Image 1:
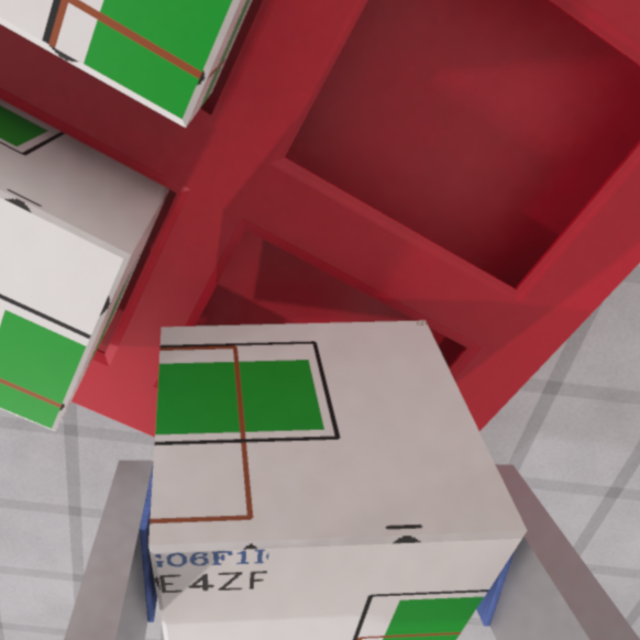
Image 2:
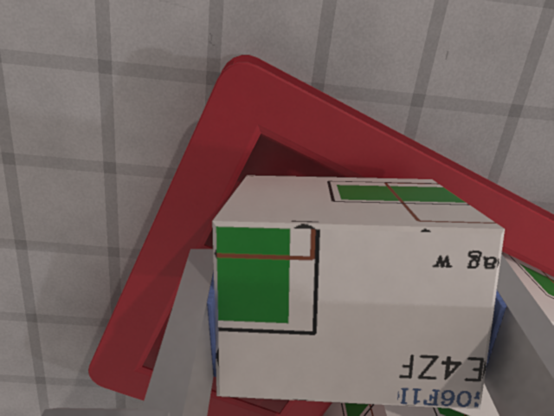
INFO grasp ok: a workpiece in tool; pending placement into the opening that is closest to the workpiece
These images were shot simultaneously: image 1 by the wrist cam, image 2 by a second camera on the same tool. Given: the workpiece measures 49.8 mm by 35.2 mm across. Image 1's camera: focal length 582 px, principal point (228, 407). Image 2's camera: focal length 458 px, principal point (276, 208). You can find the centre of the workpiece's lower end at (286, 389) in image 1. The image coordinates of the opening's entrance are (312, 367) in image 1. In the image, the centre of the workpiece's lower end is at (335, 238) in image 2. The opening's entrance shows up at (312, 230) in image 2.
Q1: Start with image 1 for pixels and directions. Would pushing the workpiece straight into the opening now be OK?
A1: Not yet. Tilt the workpiece's rear end 4° to the left and 12° toward the viewer, pivoting on its leading end. Roll it 27° clockwise, as seen from its rear end. Move the workpiece 5.8 mm to the right. Then push it straight in.
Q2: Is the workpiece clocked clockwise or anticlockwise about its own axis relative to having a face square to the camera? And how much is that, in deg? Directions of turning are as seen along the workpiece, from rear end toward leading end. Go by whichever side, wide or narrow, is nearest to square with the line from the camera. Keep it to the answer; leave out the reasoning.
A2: 12° clockwise
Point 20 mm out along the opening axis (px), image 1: (319, 419)
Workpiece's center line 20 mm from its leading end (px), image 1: (299, 463)
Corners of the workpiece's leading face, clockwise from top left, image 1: (165, 327), (419, 321), (385, 440), (176, 447)
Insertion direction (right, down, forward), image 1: [0.05, -0.55, 0.83]
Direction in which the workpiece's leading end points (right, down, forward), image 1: [-0.05, -0.70, 0.71]
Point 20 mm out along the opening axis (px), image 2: (320, 266)
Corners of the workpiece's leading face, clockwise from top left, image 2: (249, 177), (428, 181), (417, 297), (250, 291)
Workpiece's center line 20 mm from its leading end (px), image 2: (340, 264)
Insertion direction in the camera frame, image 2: [-0.03, -0.42, 0.91]
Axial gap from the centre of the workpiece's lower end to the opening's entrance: 7.6 mm
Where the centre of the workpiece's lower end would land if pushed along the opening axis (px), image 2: (331, 226)
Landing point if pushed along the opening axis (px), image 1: (285, 372)
